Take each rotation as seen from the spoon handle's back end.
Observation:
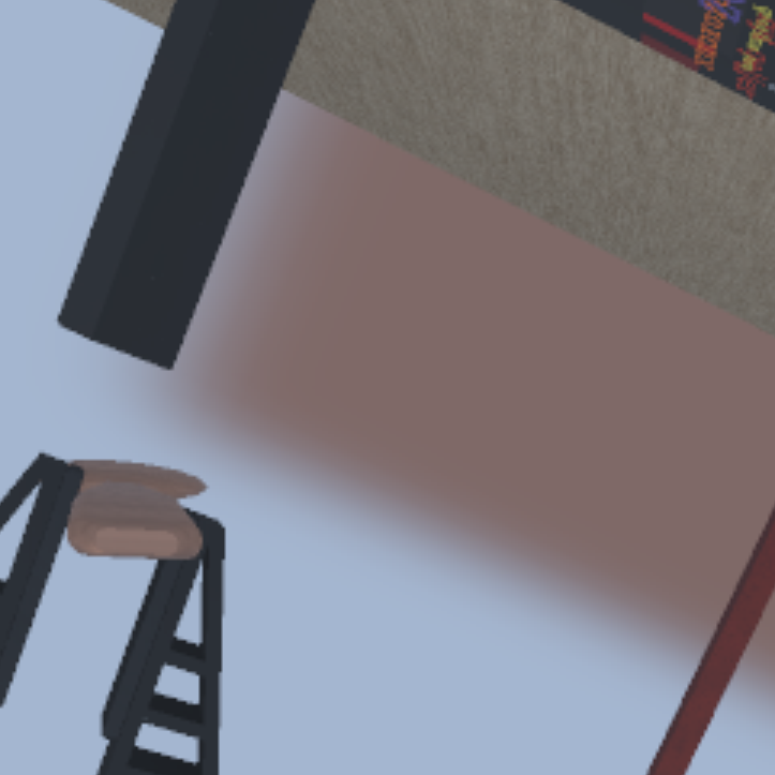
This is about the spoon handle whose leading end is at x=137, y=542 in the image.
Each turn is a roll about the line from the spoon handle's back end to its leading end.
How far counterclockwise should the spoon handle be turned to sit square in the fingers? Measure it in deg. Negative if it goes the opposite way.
19
